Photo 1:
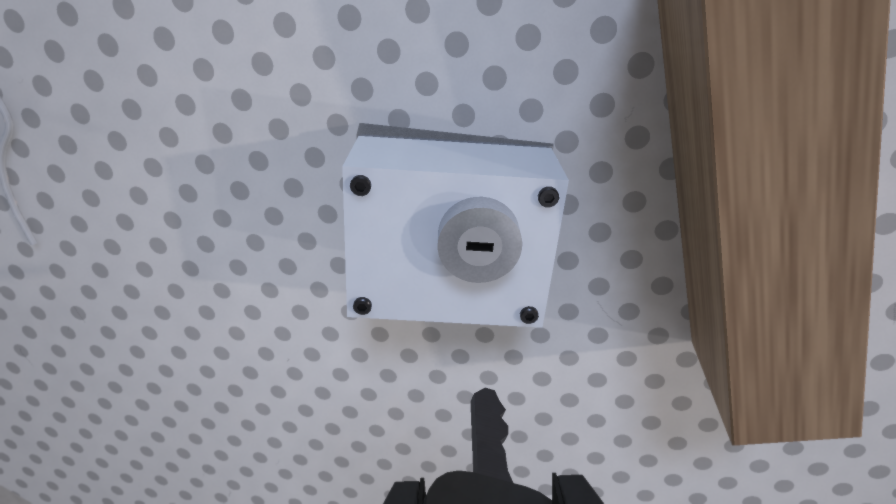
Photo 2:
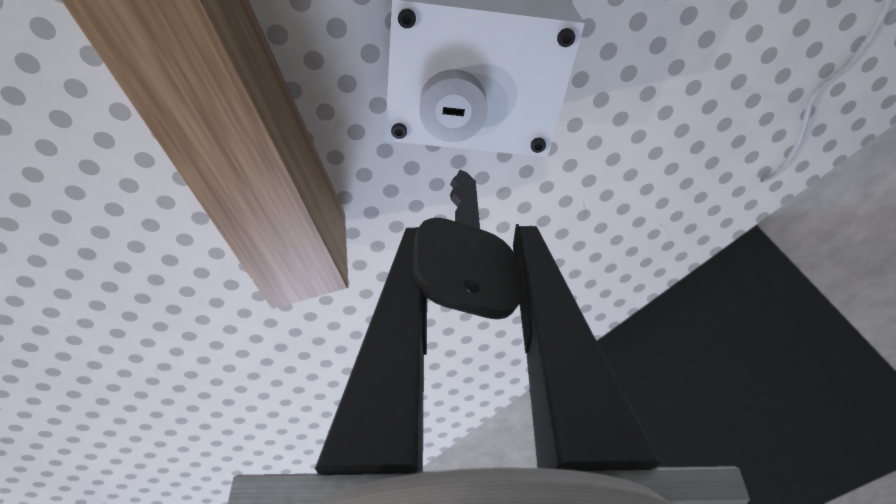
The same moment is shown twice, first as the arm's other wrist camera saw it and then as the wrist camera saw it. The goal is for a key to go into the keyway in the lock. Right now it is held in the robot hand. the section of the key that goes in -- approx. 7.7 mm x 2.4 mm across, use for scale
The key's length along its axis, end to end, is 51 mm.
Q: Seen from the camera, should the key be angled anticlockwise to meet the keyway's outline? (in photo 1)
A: Yes

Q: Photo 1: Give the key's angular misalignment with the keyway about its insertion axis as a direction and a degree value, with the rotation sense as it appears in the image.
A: clockwise 15.7 deg

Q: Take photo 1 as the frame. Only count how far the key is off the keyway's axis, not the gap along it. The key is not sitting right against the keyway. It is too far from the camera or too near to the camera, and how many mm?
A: Too far from the camera, by 7.5 mm.

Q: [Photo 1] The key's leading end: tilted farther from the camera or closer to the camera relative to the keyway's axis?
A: farther

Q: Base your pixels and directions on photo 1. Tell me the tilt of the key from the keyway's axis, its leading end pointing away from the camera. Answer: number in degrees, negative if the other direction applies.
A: 2.5

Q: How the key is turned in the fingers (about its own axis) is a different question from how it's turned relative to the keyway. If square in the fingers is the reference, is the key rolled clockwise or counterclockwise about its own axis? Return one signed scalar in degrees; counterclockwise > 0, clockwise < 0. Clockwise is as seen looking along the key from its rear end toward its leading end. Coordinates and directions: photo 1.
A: -23.0
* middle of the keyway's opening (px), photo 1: (479, 246)
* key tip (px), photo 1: (488, 392)
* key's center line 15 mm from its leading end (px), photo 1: (492, 443)
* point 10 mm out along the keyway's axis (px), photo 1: (481, 262)
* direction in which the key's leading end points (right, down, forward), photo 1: [0.01, -0.44, 0.90]
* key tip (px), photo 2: (461, 173)
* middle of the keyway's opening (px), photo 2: (453, 111)
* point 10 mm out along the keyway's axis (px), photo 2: (454, 124)
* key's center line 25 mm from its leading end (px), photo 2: (465, 230)
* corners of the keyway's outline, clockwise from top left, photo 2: (443, 106), (465, 109), (463, 116), (442, 114)
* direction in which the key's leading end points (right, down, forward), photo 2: [-0.02, -0.68, 0.73]
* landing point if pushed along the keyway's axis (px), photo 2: (456, 92)
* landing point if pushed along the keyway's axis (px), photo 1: (477, 268)
